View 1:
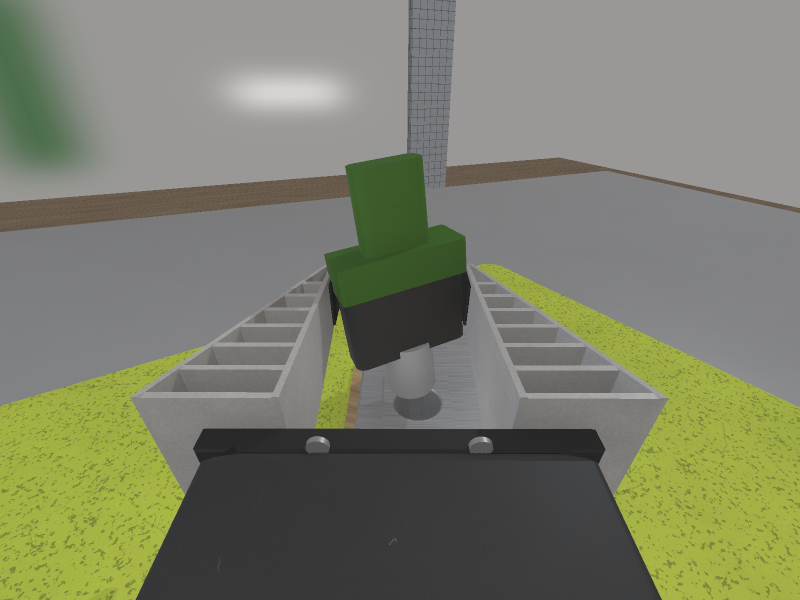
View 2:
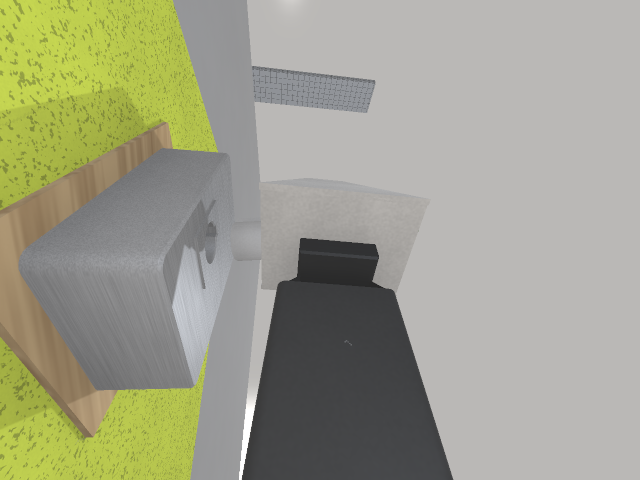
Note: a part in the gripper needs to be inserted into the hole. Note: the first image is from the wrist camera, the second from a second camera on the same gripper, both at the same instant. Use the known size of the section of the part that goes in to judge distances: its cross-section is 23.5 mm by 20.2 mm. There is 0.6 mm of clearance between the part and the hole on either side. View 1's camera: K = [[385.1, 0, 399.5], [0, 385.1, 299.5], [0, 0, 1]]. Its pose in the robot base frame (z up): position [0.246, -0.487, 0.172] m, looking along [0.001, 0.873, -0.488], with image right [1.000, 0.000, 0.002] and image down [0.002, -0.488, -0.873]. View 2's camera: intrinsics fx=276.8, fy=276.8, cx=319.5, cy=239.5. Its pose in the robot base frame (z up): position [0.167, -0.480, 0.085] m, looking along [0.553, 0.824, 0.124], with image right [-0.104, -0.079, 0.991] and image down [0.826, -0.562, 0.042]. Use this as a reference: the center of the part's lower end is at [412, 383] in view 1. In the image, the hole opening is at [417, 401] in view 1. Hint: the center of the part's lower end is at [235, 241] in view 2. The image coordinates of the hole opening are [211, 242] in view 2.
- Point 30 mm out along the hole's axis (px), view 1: [419, 348]
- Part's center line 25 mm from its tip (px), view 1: [406, 335]
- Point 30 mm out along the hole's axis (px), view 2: [269, 244]
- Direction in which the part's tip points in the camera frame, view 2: [-1.00, 0.05, -0.06]
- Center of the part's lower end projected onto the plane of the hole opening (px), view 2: [209, 240]
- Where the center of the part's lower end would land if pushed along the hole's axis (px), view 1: [411, 404]

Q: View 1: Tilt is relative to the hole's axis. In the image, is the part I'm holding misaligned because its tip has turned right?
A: Yes

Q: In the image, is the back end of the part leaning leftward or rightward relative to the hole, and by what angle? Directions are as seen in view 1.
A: Leftward, 7°

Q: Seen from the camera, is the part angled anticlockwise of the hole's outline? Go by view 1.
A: Yes

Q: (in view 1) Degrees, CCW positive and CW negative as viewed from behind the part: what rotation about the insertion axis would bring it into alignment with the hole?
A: -23°

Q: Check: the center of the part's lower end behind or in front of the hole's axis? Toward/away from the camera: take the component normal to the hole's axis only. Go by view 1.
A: In front

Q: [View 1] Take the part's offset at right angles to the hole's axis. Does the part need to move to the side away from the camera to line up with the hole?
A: Yes
